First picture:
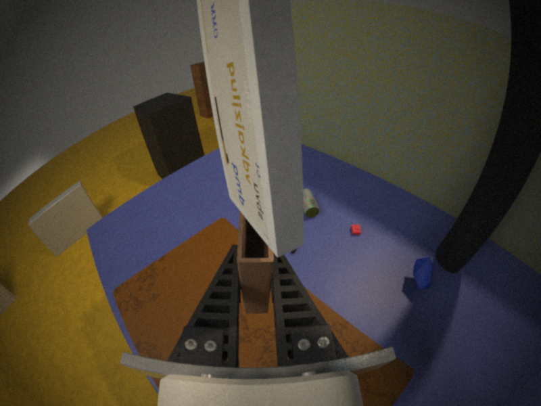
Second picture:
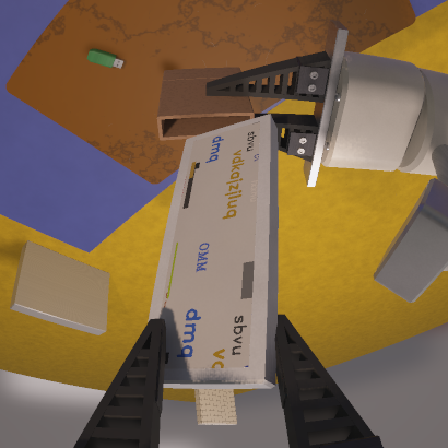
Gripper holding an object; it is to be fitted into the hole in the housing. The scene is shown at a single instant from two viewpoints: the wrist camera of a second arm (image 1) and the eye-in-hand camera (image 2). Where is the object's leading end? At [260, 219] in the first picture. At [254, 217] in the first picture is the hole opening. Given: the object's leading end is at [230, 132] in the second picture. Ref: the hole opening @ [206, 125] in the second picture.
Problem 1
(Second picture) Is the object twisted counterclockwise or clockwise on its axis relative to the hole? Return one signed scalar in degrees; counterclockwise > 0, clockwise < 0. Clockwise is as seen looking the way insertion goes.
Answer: 25.7

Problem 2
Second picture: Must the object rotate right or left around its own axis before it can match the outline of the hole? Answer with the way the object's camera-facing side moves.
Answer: Right

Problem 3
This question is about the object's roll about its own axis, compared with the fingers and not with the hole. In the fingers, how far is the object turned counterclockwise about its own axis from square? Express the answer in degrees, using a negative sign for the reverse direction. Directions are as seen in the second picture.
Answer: 25.7

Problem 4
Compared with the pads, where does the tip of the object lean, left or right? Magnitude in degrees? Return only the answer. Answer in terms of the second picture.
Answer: 7.1 deg right

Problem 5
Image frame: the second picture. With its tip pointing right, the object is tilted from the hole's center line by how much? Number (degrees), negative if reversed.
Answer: 10.5

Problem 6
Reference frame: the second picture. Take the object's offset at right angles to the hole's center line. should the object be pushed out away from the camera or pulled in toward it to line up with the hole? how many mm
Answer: pushed out away from the camera, 1.0 mm

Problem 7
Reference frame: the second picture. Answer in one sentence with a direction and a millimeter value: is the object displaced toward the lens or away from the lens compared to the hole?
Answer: It is displaced 1.0 mm toward the lens.

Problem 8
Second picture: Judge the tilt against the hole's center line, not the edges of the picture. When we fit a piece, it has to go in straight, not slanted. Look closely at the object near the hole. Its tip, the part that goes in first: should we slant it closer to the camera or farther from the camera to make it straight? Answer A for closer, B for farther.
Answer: B

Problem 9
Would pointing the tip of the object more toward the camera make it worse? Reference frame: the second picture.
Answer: Yes

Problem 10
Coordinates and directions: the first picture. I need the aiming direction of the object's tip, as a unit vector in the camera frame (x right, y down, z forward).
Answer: [0.10, 0.83, 0.54]

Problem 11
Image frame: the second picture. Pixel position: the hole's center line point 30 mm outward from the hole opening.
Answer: [208, 158]

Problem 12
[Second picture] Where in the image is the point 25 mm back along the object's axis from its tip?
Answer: [226, 166]

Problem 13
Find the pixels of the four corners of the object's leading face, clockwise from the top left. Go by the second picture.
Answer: [188, 138], [269, 114], [275, 127], [196, 149]

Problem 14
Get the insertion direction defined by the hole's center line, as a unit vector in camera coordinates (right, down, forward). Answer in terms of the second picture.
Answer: [-0.11, -0.78, 0.62]

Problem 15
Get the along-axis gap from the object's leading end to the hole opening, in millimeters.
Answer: 11.6

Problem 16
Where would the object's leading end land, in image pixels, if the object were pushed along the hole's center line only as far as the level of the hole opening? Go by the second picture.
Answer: [228, 121]

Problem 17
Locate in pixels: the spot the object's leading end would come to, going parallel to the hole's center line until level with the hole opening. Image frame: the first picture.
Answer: [260, 236]
